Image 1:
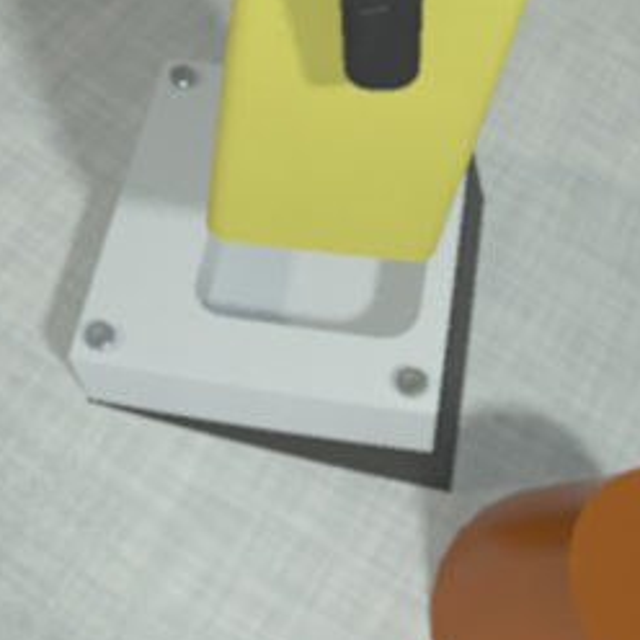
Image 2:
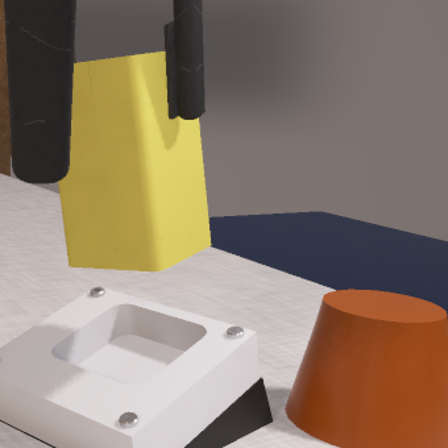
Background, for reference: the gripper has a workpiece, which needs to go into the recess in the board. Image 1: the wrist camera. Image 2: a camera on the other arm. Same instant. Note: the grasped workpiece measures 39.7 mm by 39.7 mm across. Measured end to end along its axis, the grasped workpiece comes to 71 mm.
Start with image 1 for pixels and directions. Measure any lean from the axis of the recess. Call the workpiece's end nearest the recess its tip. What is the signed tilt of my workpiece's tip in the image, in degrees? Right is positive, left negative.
-11°

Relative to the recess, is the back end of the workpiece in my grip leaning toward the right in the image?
Yes

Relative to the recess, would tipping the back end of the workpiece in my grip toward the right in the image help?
No

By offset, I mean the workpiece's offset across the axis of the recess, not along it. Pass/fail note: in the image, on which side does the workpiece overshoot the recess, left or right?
Right

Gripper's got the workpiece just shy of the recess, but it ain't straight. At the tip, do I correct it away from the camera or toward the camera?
Away

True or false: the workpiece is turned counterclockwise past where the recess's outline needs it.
True

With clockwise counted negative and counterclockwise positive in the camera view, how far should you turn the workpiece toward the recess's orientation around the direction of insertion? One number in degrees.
-8°

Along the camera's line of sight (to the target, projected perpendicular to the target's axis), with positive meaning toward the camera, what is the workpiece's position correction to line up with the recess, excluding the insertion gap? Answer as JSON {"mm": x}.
{"mm": -9.2}

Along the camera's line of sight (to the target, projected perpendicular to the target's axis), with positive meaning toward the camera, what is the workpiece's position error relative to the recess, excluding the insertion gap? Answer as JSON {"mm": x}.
{"mm": 9.2}
